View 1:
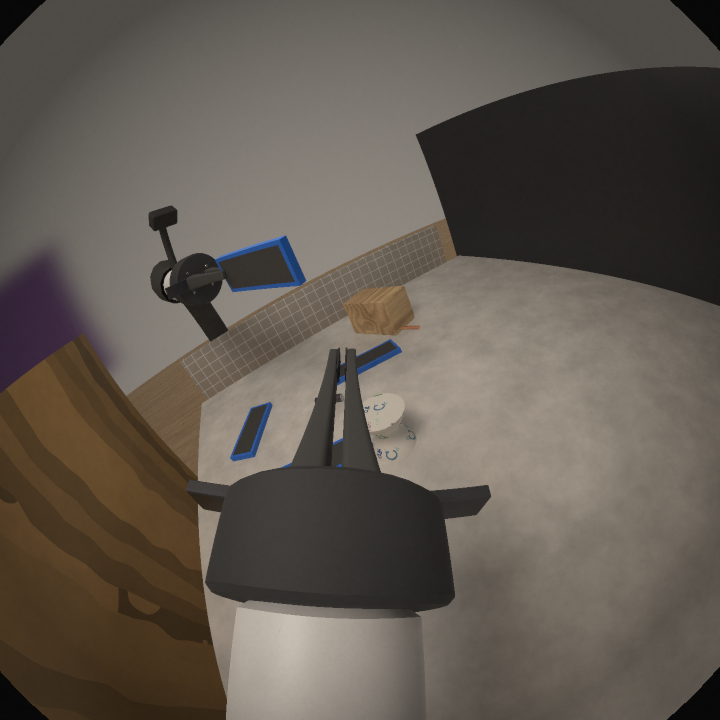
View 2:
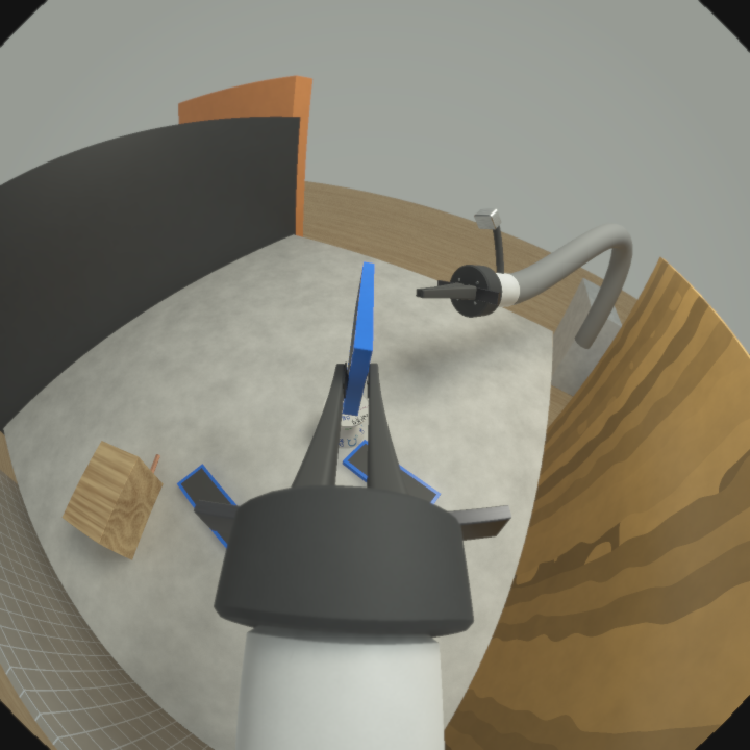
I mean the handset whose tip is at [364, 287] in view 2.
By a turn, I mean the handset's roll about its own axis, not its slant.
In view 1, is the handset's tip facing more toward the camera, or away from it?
toward

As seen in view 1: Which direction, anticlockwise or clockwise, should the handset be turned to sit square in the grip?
clockwise

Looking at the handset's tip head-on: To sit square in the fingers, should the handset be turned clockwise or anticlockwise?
clockwise

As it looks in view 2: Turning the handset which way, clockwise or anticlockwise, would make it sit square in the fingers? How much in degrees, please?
anticlockwise, 11°

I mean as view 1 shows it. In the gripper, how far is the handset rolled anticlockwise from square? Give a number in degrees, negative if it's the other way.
11
